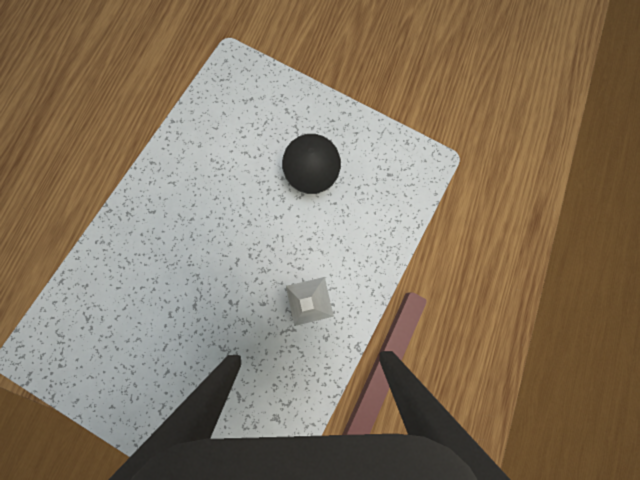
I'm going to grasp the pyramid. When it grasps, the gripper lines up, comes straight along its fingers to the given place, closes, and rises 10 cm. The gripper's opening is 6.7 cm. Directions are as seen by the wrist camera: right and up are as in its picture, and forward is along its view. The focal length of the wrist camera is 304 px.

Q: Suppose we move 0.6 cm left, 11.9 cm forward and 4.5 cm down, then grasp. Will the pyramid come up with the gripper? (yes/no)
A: no

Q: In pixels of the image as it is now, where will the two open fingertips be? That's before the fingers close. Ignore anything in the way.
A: (270, 357) and (346, 355)

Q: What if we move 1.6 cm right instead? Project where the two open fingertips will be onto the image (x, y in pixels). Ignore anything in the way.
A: (274, 360) and (412, 357)

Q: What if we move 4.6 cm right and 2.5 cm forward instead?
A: (334, 342) and (451, 339)
